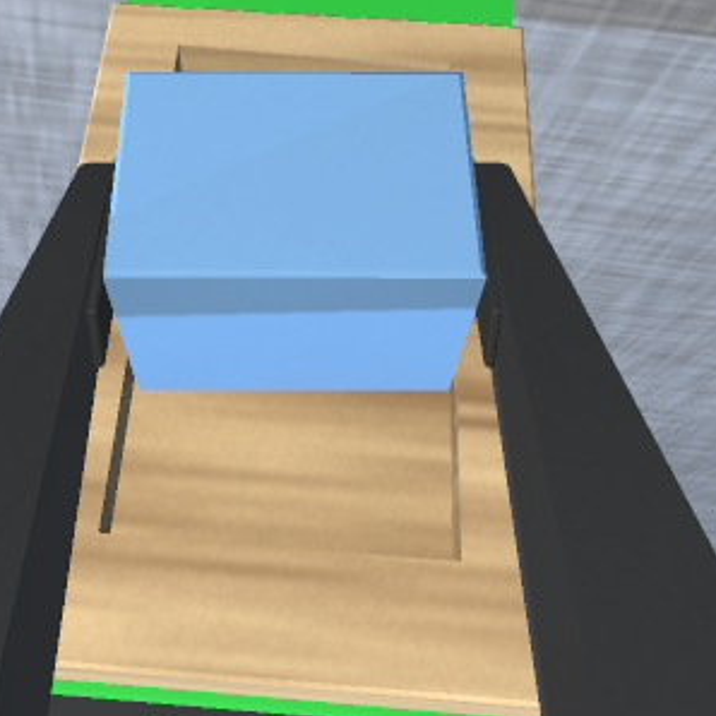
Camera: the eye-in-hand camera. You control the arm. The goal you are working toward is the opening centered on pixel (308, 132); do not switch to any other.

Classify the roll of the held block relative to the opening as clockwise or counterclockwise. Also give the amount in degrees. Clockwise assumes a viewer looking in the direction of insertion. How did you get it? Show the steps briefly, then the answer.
Across its leading end, its midline runs from (152, 297) to (435, 297)
Matched to the opening, that would run from (153, 287) to (435, 307)
So it's rolled about 4° counterclockwise
Answer: counterclockwise, 4 degrees
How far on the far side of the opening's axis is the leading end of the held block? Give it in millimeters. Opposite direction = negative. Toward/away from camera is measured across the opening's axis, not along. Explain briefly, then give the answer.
Leading end at (293, 297), opening at (308, 132)
Gap along the axis ≈ 0.2 mm
Pushed straight in, it lands at (293, 297)
Its miss has a component of 165.1 px towards the camera
Scale that way ≈ 8.51 px/mm
Offset = 165.1 / 8.51 = 19.4 mm
Answer: -19.4
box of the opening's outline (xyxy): [150, 44, 454, 231]
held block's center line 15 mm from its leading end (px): (294, 236)
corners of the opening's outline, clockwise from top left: (178, 44), (450, 61), (454, 231), (150, 211)
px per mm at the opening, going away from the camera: 7.7
